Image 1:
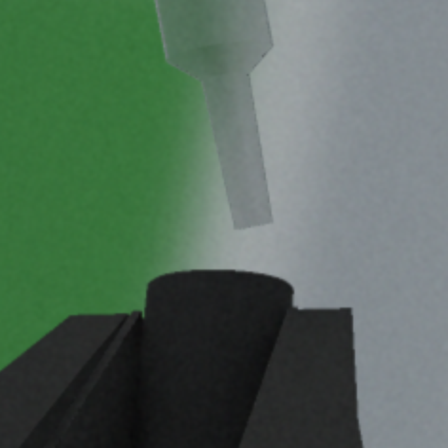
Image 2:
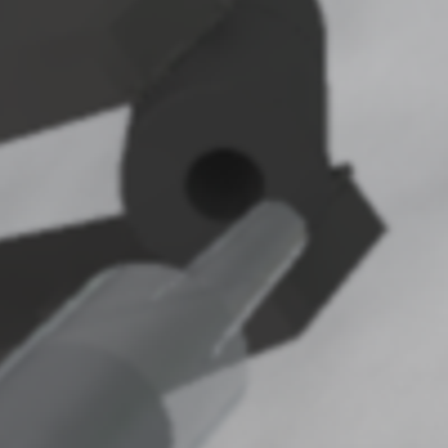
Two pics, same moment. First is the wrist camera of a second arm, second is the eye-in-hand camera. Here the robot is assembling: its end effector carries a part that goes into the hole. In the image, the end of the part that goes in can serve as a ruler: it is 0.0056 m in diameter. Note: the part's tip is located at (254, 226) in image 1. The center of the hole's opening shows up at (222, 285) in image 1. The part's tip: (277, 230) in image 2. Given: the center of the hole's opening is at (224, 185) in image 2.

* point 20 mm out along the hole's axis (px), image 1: (234, 122)
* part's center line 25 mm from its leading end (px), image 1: (215, 23)
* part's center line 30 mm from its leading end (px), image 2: (101, 412)
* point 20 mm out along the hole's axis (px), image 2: (215, 295)
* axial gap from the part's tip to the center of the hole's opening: 8 mm
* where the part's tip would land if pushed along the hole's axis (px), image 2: (277, 189)
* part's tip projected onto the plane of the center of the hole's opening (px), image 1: (249, 290)
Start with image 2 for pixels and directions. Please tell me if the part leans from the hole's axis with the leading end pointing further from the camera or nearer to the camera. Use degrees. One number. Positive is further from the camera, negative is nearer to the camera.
-1.8
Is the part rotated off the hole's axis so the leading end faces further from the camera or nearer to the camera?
nearer
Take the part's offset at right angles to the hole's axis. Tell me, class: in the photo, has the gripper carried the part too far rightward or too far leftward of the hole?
It has carried it too far rightward.
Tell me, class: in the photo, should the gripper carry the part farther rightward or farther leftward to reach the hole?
It should carry it farther leftward.
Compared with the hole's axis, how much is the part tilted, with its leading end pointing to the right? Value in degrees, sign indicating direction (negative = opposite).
+20.4
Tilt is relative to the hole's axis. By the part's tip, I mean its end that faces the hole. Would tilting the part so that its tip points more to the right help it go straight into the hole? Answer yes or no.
no
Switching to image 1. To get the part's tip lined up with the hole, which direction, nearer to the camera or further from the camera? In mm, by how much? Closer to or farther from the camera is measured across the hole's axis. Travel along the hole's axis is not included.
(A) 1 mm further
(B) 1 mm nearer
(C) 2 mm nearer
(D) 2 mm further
C
